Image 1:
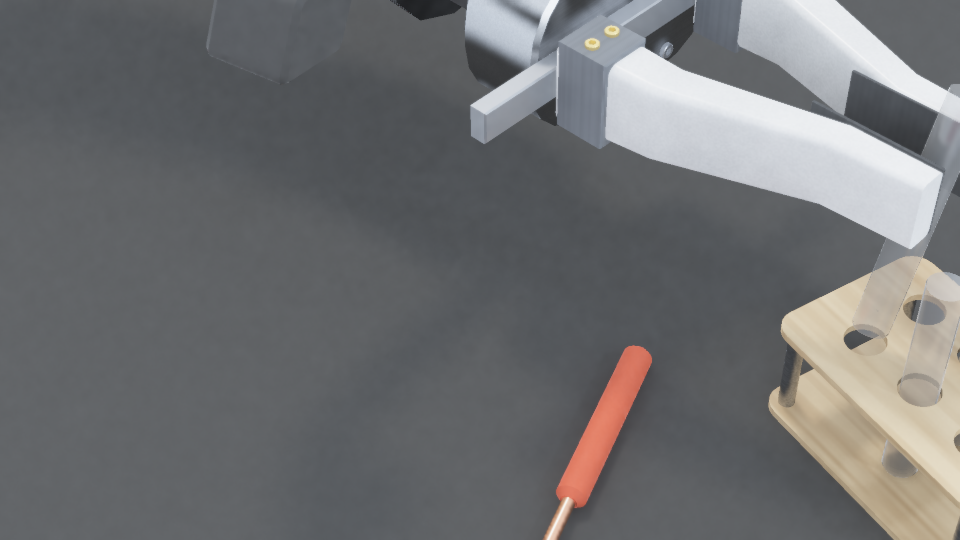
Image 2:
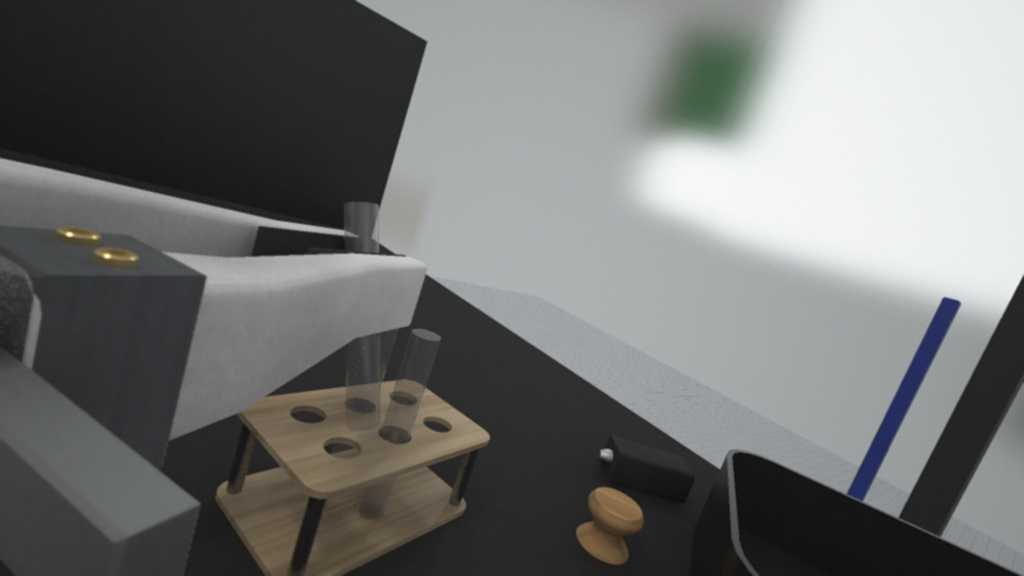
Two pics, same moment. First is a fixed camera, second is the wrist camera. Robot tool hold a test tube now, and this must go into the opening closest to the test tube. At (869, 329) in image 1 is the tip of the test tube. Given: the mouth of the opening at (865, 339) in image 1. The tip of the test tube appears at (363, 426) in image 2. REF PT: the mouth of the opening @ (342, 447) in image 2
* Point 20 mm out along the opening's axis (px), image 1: (876, 288)
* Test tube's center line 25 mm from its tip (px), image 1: (902, 250)
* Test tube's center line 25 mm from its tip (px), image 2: (362, 349)
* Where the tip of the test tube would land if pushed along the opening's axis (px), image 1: (864, 351)
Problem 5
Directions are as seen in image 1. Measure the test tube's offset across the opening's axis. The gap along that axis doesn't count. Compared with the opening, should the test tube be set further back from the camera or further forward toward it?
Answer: Further back
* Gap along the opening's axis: 8.9 mm
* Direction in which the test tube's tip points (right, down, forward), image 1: [-0.23, 0.84, 0.48]
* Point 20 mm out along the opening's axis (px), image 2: (359, 391)
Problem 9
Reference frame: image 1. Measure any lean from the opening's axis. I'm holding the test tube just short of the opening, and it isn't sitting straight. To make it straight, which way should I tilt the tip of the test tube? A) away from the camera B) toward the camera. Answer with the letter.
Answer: A
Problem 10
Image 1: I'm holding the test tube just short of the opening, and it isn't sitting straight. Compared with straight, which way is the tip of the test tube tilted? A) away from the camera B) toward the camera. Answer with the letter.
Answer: B
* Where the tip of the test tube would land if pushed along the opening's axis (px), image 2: (356, 450)
